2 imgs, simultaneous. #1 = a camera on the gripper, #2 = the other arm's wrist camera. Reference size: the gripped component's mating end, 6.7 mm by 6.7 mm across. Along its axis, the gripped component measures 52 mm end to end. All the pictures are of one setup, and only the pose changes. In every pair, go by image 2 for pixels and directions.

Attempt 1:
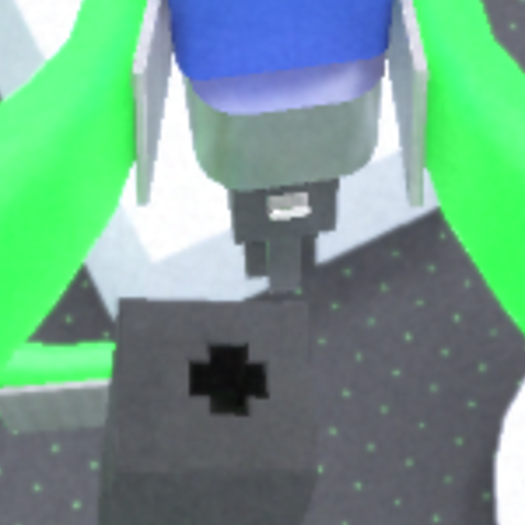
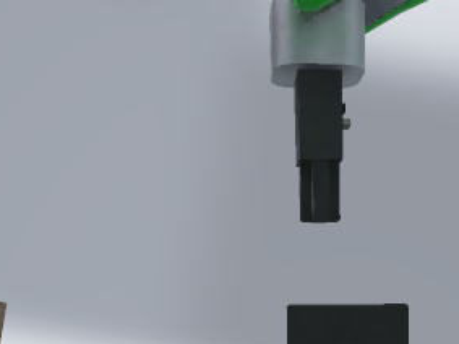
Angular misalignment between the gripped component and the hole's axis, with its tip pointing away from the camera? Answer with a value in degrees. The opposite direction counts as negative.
7

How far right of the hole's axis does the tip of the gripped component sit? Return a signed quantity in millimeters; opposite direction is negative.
-4.0

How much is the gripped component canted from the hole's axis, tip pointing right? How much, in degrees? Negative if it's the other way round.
1

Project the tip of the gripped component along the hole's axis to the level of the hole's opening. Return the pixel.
x=320, y=311

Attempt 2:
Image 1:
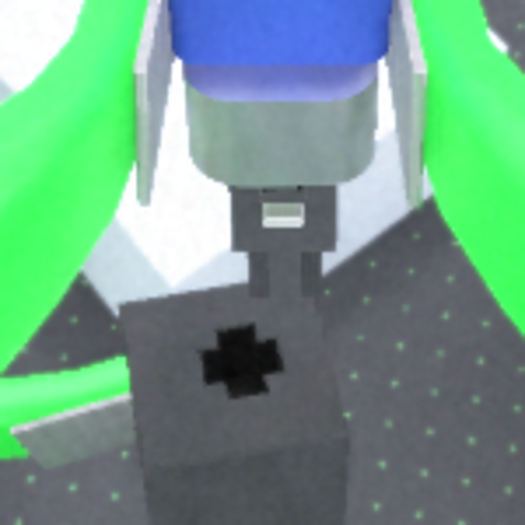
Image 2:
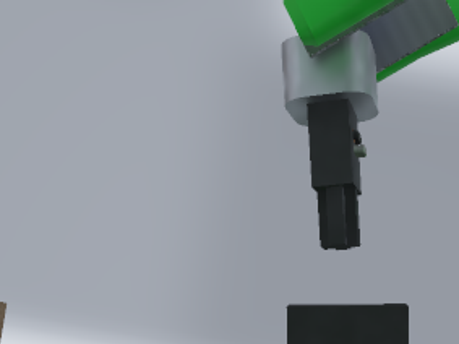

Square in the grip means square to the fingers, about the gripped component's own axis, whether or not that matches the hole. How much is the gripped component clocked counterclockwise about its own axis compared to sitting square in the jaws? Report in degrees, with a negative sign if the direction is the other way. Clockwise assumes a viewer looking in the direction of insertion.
0

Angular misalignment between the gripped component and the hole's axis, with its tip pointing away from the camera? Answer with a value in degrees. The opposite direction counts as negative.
0

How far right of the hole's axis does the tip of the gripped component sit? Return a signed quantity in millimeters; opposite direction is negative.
-0.5

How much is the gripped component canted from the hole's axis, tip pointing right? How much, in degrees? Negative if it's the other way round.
3

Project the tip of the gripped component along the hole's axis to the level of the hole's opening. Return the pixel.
x=341, y=311

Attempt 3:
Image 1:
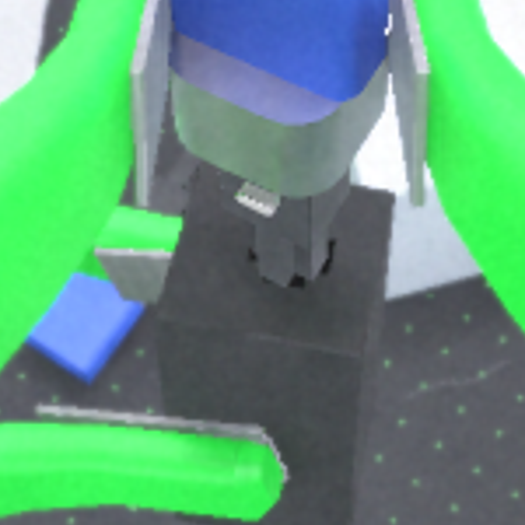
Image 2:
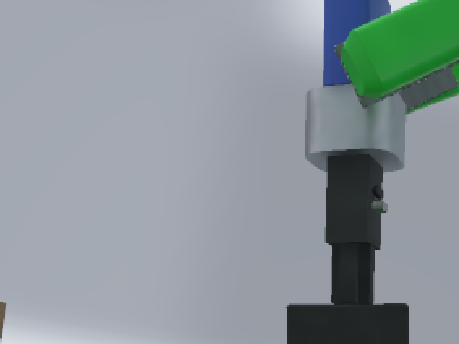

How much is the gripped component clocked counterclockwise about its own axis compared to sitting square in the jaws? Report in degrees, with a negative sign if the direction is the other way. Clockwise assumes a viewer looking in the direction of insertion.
-30

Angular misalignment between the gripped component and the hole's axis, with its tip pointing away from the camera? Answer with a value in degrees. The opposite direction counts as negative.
2

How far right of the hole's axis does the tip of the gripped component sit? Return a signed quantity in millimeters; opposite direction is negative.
1.4

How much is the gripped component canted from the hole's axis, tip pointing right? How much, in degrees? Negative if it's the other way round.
-2

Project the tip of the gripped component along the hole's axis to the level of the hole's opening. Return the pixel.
x=352, y=309

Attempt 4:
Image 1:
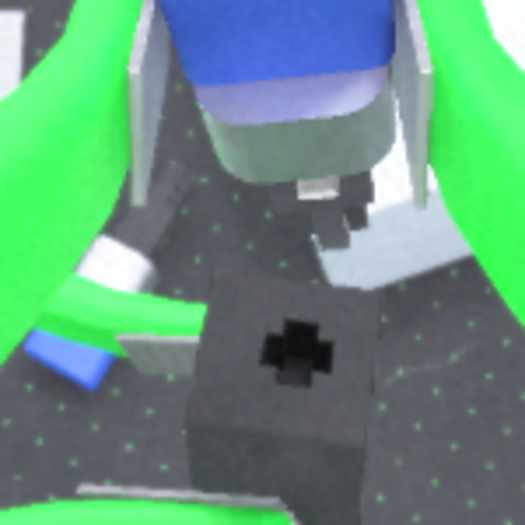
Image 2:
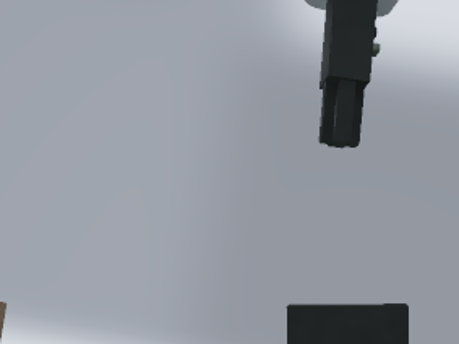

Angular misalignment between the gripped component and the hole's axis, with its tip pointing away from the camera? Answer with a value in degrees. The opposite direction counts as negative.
7

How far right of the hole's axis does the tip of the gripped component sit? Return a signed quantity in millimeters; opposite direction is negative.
-0.7

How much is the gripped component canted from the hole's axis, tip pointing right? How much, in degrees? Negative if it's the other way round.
-6

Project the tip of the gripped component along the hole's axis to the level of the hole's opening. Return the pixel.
x=339, y=311

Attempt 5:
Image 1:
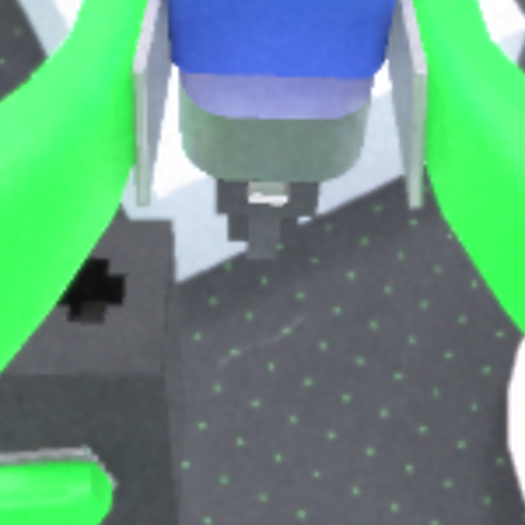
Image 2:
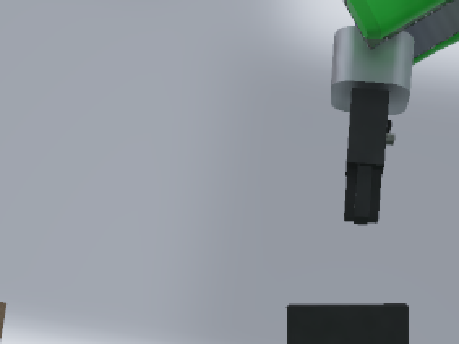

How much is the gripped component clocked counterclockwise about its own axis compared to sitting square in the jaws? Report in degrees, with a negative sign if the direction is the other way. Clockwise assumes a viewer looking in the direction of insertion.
0

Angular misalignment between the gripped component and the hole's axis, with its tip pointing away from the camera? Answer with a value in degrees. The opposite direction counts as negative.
-2

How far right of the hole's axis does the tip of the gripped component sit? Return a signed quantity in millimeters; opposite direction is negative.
3.2

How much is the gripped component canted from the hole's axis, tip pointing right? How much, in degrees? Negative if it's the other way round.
-4

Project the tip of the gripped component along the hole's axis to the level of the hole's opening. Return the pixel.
x=361, y=317
